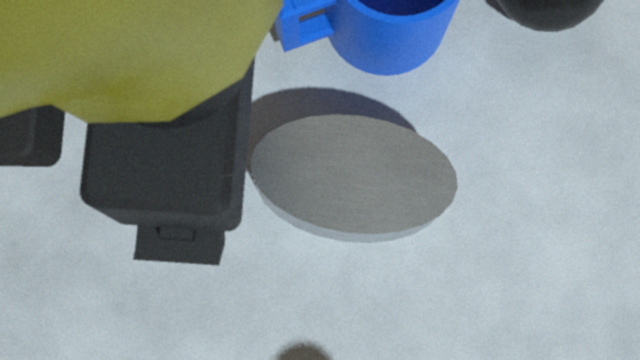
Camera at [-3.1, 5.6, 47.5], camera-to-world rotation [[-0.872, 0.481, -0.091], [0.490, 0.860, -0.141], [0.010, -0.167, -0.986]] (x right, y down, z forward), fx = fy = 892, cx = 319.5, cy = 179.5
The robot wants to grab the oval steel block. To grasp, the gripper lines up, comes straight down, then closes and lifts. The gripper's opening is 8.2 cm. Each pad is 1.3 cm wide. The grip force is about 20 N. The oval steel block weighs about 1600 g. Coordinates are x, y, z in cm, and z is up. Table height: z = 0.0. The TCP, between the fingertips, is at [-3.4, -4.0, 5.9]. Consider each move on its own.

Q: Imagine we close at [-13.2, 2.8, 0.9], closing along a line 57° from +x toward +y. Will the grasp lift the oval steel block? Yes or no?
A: No

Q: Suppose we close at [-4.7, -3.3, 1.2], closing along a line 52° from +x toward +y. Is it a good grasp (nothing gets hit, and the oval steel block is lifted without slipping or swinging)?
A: No.

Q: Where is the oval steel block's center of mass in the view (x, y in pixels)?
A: [352, 181]
